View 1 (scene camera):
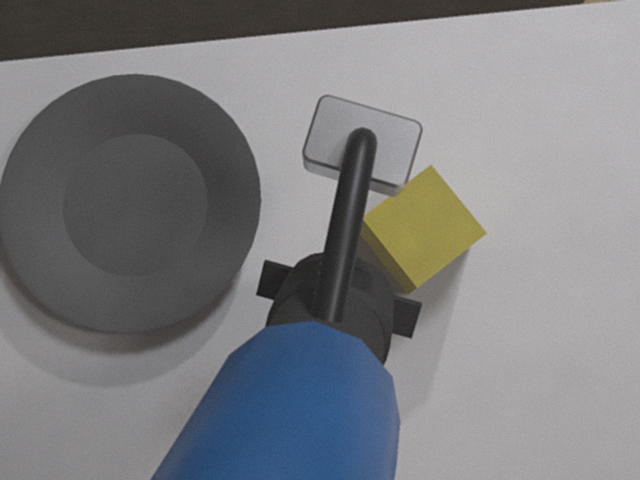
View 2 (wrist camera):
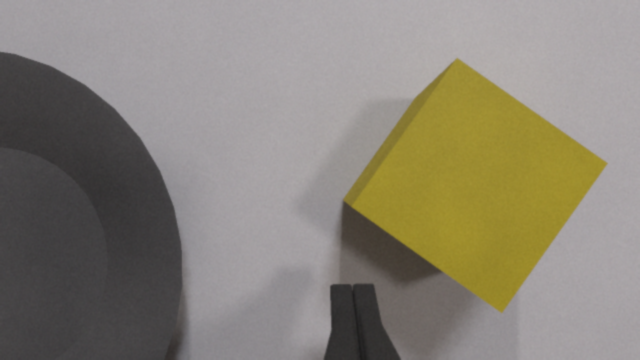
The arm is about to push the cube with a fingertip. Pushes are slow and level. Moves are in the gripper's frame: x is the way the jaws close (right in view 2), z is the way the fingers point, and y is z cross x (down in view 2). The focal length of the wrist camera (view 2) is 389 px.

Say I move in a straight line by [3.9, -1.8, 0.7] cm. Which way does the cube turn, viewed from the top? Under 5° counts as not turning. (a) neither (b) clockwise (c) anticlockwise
c
